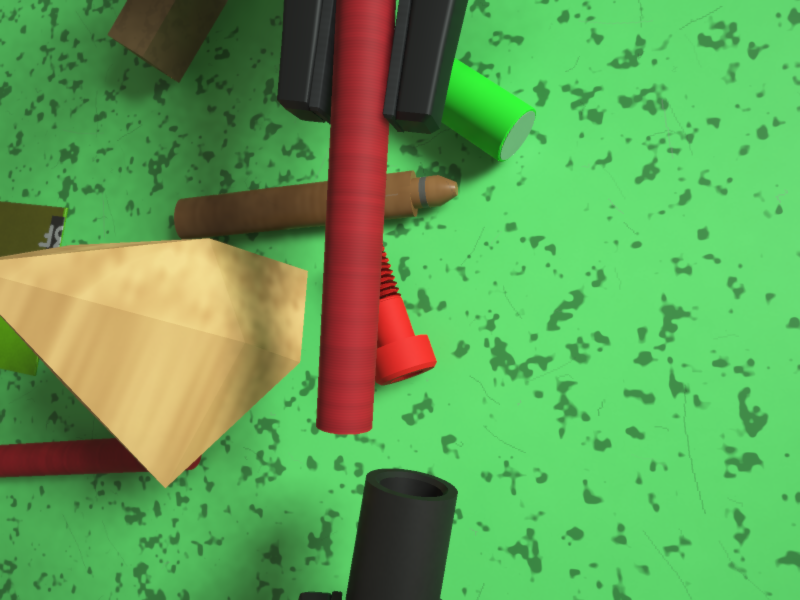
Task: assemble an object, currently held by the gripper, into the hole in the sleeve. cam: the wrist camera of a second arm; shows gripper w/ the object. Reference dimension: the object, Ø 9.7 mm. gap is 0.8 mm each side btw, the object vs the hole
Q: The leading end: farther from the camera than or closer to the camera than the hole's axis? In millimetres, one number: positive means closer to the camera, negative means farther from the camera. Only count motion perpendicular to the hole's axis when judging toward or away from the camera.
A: 2.4
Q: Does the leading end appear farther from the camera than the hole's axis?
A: no
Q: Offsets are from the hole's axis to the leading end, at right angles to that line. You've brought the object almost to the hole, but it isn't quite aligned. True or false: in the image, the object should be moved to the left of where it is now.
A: False
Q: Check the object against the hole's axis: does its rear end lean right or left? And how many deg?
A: 6° left
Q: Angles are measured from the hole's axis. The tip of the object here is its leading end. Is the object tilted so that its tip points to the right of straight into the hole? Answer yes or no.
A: yes
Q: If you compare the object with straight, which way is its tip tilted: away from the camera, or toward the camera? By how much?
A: Away from the camera, 4 degrees
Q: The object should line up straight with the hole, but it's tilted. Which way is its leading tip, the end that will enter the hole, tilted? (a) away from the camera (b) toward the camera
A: a
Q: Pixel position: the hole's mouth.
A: (411, 483)
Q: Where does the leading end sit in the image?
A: (344, 426)
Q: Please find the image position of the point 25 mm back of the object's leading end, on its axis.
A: (351, 281)
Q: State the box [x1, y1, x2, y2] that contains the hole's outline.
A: [380, 472, 443, 495]
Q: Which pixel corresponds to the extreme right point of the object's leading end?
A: (372, 427)
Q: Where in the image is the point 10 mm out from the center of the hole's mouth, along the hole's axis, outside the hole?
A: (421, 427)
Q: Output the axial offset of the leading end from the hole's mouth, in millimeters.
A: 8.6
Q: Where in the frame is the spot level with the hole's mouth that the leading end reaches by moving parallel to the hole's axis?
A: (336, 475)
